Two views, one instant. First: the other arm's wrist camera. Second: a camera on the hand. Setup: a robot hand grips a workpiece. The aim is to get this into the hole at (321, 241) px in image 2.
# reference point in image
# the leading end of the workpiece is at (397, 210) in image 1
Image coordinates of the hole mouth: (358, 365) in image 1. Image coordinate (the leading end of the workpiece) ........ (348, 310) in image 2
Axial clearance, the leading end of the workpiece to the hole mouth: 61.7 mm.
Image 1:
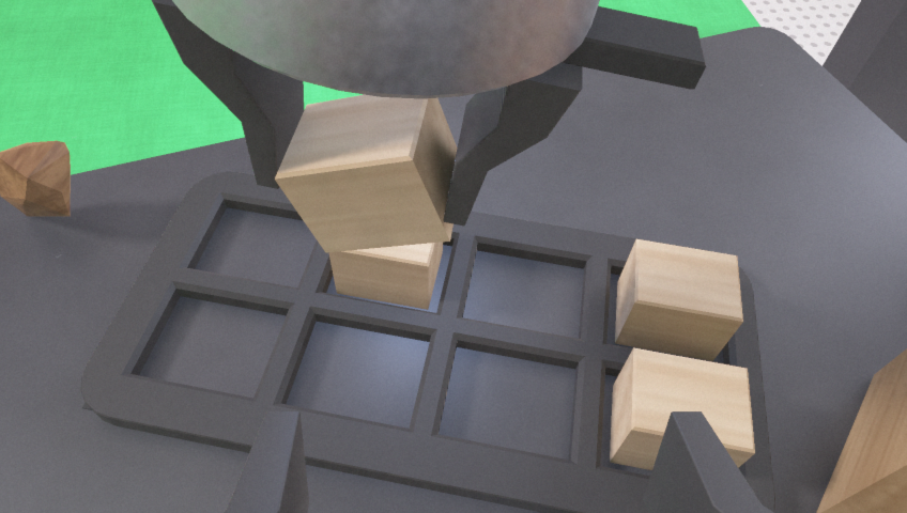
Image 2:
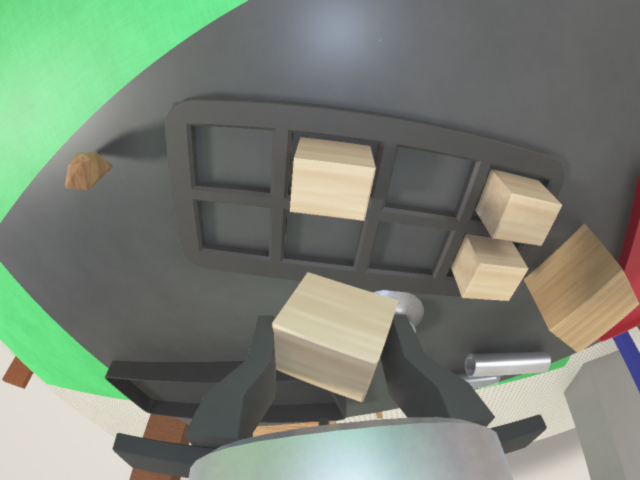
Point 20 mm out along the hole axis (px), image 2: (320, 265)
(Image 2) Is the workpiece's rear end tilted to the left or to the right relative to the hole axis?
Left
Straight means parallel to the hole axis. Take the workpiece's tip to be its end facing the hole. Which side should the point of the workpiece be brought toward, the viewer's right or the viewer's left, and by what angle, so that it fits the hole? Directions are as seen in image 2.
The viewer's left, 19.4°
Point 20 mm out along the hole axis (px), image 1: (353, 335)
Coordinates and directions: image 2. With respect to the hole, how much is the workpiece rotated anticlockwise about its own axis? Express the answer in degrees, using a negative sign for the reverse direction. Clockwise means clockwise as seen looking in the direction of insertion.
3.0
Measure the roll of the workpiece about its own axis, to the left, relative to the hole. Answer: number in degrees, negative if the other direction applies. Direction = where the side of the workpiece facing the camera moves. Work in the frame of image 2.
3.0
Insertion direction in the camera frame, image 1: [-0.04, 0.59, 0.81]
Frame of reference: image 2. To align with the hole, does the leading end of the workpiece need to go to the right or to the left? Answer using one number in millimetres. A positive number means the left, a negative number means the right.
12.7
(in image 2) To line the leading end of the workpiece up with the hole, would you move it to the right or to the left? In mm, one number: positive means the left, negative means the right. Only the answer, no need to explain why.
12.7
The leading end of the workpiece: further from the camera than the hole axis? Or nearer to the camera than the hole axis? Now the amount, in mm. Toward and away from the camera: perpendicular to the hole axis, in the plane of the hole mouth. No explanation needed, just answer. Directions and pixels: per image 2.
Nearer, 14.8 mm
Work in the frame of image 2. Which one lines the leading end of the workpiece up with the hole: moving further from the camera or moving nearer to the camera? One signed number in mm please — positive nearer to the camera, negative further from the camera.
-14.8
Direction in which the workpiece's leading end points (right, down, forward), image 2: [0.39, -0.51, 0.77]
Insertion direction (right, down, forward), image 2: [0.06, -0.60, 0.80]
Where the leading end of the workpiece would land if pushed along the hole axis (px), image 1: (403, 329)
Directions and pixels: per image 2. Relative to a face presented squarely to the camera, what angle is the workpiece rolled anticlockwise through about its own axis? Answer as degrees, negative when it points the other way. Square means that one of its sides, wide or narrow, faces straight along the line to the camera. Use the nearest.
10.4
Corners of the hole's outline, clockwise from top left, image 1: (313, 311), (431, 332), (408, 426), (279, 401)
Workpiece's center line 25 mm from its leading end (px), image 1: (358, 138)
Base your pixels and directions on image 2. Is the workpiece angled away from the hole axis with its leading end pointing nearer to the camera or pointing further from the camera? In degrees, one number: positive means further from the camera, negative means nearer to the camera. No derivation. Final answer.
2.8
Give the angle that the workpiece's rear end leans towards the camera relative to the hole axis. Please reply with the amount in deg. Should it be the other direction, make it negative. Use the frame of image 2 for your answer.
2.8
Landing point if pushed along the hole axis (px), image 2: (346, 219)
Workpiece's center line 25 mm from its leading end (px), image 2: (323, 360)
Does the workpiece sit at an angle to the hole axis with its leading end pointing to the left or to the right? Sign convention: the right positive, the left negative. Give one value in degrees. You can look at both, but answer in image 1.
18.2
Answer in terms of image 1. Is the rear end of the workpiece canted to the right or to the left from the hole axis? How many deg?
Left, 18.2°
